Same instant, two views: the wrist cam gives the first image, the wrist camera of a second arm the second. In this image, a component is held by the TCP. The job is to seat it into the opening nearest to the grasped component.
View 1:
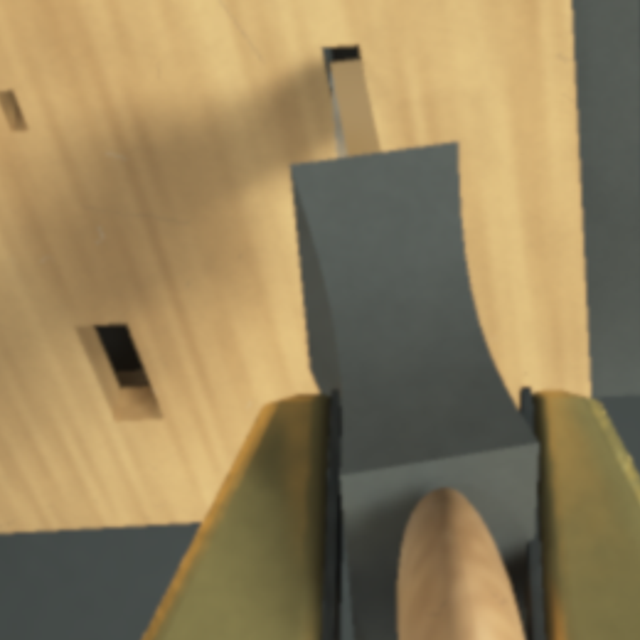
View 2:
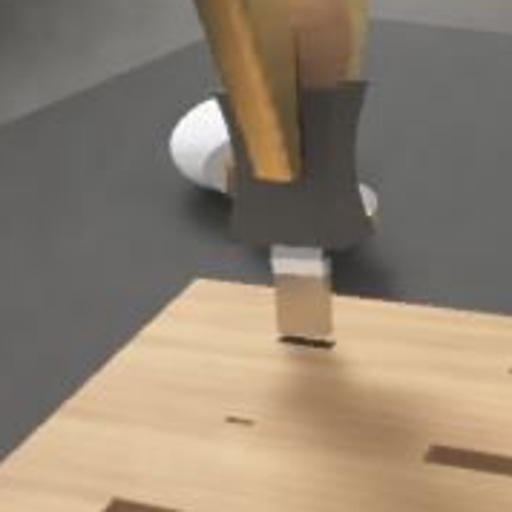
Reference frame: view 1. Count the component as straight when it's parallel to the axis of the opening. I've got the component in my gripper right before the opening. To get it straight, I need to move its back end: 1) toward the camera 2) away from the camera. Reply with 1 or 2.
2
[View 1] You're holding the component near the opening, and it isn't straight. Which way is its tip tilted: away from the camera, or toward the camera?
away
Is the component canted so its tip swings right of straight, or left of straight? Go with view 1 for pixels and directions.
Left
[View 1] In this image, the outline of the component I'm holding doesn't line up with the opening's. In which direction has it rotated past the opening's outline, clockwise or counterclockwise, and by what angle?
Clockwise, 5°.
